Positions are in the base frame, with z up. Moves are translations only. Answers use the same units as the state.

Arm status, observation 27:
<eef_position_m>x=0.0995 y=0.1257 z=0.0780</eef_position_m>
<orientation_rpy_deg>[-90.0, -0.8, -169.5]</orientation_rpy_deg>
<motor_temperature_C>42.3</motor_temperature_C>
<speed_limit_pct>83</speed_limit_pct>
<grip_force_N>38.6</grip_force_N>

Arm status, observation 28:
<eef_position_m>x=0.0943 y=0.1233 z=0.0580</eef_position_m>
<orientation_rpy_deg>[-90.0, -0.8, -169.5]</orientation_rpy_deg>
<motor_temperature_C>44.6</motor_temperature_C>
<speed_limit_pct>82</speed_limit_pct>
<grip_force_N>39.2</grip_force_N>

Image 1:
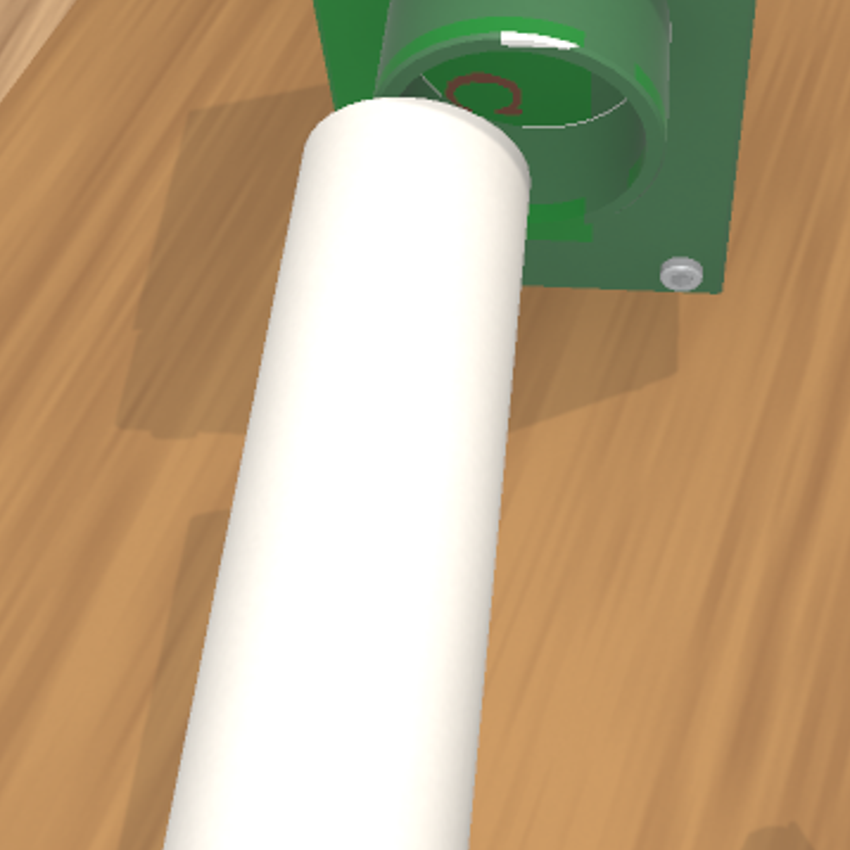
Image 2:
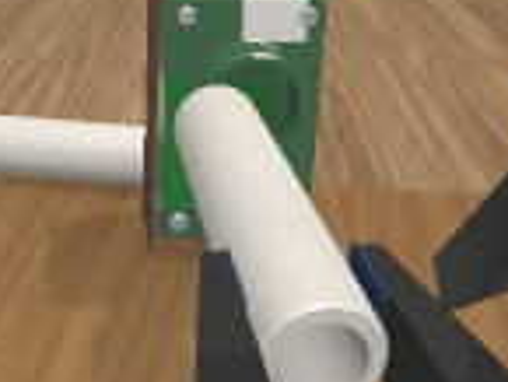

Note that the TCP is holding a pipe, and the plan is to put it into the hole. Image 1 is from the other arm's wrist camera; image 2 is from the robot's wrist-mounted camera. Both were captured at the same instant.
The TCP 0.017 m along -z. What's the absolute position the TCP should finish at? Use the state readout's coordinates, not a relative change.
x=0.0943 y=0.1233 z=0.0410

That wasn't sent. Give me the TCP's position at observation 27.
x=0.0995 y=0.1257 z=0.0780

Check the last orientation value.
[-90.0, -0.8, -169.5]
